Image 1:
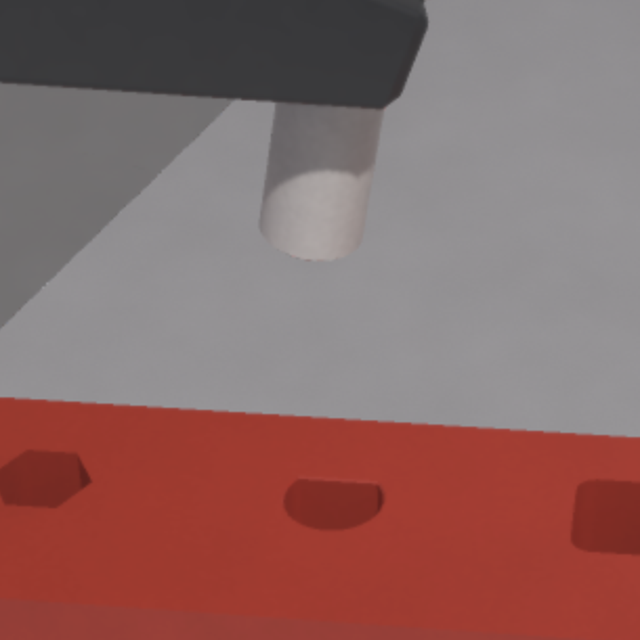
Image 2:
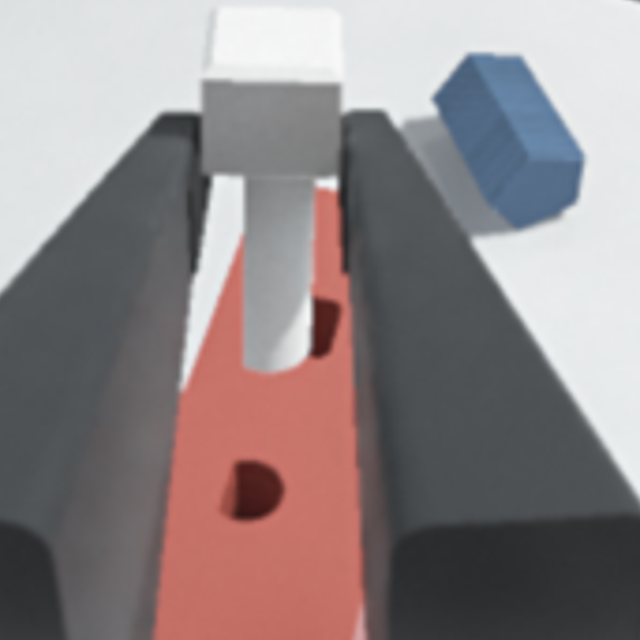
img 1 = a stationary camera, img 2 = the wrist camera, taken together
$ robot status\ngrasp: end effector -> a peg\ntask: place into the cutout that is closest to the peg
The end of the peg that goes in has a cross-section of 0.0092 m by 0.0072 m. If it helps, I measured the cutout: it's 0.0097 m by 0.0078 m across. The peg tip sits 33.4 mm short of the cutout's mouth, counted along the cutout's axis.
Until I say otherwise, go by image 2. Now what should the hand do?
Swing the peg's back end 3° left and 9° toward the camera, pivoting on its lower end. Turn it 14° clockwise, as seen from its back end. Shift the peg 3.8 mm left and 1.6 mm away from the camera. Then push it straight in.
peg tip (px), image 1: (310, 231)
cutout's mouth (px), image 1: (333, 497)
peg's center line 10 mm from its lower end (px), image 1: (325, 136)
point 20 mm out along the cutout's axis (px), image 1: (326, 329)
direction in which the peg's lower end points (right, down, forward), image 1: [-0.16, 0.77, 0.62]
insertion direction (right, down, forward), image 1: [0.00, 0.79, 0.61]
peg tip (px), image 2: (267, 344)
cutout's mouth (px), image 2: (247, 489)
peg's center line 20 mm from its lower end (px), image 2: (269, 202)
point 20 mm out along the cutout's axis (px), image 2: (238, 404)
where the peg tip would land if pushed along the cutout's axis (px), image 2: (277, 497)
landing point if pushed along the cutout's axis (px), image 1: (324, 524)
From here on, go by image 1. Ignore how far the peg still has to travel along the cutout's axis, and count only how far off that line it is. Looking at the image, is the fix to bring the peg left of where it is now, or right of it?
The fix is to bring it right.
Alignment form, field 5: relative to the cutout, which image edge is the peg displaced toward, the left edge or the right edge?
Left edge
